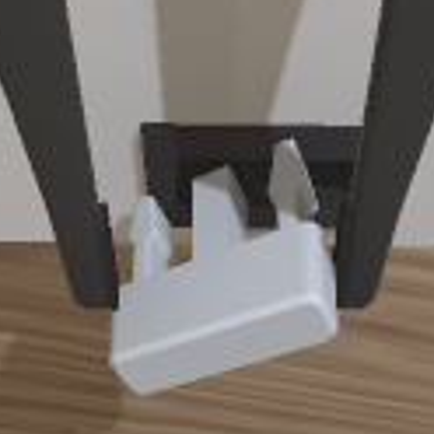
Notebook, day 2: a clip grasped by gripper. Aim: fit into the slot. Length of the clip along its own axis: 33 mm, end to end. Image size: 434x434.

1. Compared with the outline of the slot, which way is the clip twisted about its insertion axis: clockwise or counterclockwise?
It's twisted counterclockwise.
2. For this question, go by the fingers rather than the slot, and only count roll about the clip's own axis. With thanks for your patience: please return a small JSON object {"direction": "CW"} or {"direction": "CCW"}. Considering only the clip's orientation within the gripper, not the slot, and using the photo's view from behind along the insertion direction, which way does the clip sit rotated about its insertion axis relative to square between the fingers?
{"direction": "CCW"}
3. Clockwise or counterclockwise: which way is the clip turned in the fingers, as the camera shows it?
counterclockwise
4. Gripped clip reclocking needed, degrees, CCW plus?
-24.4°
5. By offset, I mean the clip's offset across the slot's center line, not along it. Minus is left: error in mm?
-9 mm
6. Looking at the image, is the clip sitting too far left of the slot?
Yes
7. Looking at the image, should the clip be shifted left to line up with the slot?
No
